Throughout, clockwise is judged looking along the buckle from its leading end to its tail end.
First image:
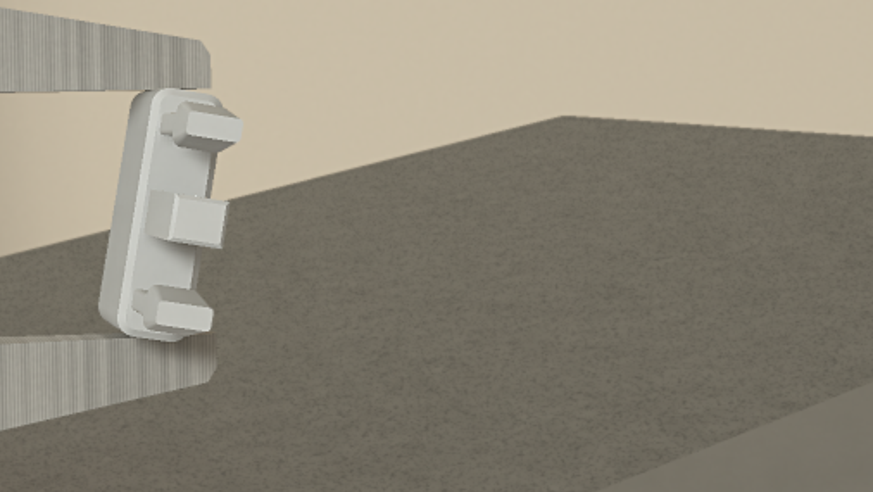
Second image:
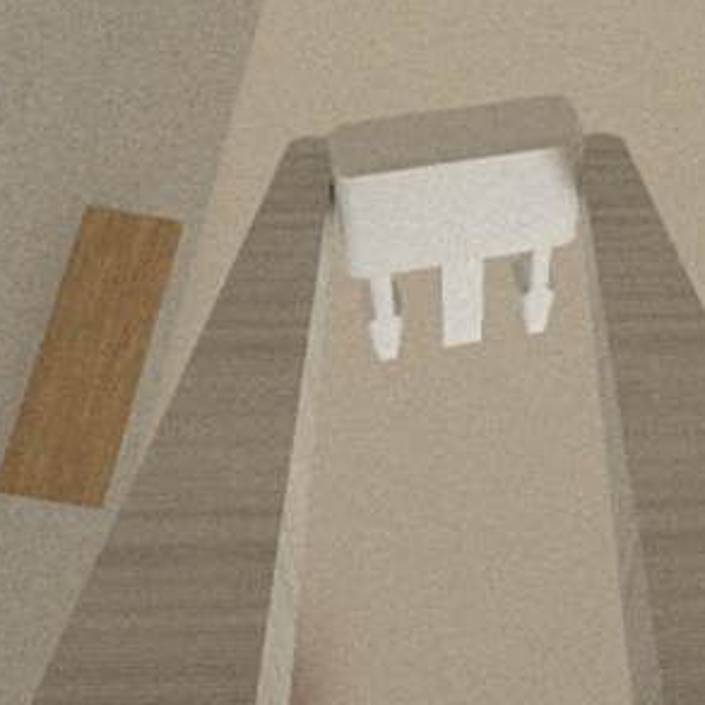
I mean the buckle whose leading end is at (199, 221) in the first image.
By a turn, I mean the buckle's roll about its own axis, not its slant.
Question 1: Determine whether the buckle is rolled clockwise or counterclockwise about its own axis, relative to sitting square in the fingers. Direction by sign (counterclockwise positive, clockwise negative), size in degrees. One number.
-10.4
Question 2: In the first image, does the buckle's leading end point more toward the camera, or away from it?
Toward
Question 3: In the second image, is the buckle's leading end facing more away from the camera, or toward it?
Away
